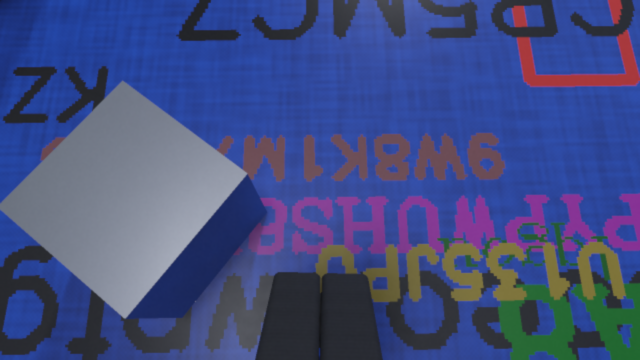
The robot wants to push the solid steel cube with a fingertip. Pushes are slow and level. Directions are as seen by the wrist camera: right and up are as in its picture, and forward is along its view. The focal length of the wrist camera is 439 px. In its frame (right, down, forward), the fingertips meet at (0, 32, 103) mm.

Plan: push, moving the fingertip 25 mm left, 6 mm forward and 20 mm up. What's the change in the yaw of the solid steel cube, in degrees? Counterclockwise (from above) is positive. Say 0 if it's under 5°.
26

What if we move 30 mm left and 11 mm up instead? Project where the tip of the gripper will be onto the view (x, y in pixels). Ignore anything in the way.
(194, 266)

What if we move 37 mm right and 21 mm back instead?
(515, 348)
